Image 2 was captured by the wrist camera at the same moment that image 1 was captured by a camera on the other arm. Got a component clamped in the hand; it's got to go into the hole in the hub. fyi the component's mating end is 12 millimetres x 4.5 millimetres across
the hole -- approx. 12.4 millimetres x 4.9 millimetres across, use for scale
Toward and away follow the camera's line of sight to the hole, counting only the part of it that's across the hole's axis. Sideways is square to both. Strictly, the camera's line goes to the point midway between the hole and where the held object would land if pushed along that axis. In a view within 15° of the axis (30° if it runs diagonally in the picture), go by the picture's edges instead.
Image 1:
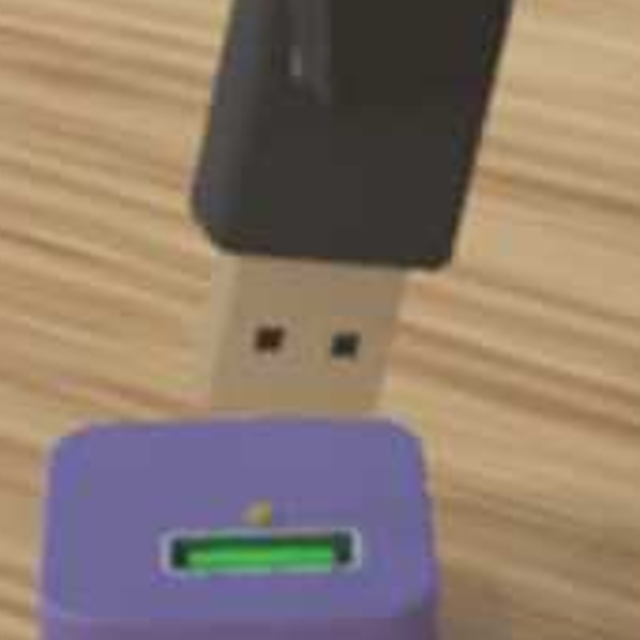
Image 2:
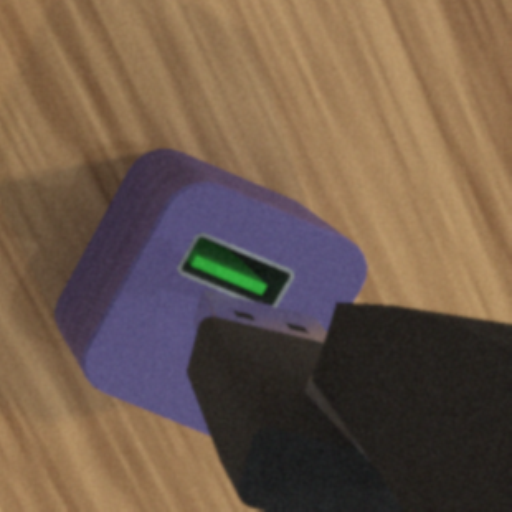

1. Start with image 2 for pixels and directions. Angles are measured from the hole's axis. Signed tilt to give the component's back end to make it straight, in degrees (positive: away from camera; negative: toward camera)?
+12°
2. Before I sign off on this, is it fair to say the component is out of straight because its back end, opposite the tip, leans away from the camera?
No
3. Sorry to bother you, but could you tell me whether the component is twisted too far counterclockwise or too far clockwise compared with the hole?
Counterclockwise
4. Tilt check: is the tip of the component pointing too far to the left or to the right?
right
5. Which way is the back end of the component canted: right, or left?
It's canted left.
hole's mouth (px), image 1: [261, 551]
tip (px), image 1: [280, 404]
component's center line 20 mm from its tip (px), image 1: [343, 129]
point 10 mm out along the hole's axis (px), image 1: [258, 417]
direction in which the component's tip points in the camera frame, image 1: [-0.21, 0.90, 0.38]
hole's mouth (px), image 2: [235, 272]
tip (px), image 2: [253, 320]
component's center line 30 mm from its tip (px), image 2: [332, 457]
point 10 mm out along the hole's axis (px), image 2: [274, 310]
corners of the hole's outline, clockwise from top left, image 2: [199, 235], [291, 273], [271, 308], [179, 270]
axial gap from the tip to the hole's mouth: 10 mm
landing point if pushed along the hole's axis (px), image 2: [216, 281]
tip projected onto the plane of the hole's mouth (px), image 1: [283, 536]
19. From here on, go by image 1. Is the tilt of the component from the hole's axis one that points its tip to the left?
yes
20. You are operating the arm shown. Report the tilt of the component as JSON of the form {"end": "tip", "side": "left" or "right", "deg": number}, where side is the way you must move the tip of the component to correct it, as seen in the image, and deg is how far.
{"end": "tip", "side": "right", "deg": 13}
